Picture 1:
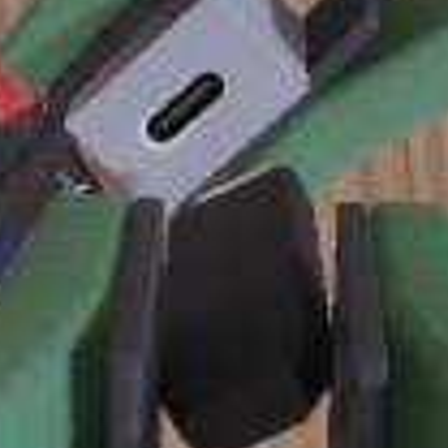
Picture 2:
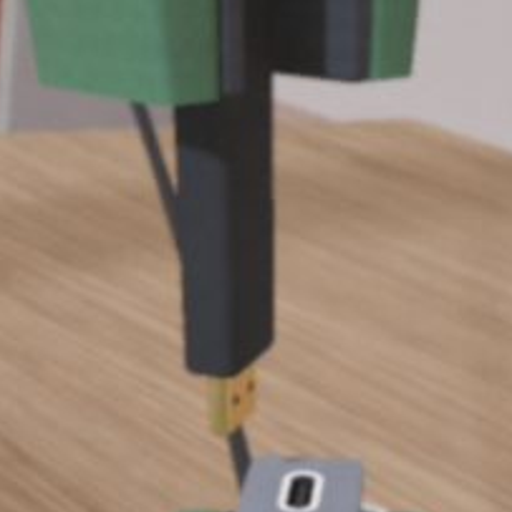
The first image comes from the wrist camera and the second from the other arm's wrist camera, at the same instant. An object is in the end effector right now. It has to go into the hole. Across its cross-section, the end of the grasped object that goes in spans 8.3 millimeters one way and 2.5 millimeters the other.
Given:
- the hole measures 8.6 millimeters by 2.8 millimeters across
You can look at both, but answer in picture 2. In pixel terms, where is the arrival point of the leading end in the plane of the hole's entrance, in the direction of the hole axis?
(234, 489)
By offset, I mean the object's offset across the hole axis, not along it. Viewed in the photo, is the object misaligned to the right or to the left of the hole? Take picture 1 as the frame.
Right
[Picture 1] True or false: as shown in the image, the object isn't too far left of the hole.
True
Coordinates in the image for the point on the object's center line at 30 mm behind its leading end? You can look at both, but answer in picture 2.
(225, 124)
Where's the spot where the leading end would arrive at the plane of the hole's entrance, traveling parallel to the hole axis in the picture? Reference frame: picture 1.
(241, 161)
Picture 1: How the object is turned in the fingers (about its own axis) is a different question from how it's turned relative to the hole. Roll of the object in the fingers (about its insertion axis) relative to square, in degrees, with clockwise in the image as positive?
-28°
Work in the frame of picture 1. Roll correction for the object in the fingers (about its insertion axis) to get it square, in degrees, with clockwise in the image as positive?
28°
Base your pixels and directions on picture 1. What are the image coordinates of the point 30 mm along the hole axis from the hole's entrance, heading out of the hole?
(168, 226)
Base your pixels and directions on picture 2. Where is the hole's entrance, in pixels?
(300, 491)
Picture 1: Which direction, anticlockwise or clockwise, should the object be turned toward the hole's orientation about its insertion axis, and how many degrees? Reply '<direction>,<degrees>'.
anticlockwise,16
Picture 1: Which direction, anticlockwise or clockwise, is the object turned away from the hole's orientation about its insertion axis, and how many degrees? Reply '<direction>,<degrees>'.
clockwise,16
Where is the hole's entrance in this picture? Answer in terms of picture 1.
(184, 107)
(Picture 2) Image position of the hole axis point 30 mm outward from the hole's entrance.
(302, 207)
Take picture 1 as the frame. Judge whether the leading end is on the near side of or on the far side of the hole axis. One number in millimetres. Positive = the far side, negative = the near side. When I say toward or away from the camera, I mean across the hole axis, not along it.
5
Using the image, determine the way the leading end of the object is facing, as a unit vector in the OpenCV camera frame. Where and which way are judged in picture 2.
[0.02, 0.89, 0.45]
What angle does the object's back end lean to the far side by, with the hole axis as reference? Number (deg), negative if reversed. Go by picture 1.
-1
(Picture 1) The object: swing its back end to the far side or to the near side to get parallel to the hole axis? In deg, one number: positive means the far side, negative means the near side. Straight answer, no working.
1
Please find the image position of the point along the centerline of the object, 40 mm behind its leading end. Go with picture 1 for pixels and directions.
(246, 378)
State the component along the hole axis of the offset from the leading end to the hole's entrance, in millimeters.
8 mm
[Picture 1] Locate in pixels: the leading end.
(240, 190)
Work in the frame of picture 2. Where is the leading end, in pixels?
(233, 421)
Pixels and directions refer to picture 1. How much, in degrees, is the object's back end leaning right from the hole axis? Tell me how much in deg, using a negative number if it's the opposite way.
1
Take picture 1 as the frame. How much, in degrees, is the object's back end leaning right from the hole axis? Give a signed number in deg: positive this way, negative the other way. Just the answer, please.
1
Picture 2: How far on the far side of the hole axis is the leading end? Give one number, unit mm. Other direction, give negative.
1
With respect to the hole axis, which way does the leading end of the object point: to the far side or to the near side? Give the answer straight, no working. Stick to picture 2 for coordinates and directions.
far side
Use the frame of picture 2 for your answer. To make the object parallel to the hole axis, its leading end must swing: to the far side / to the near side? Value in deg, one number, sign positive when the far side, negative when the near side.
-2
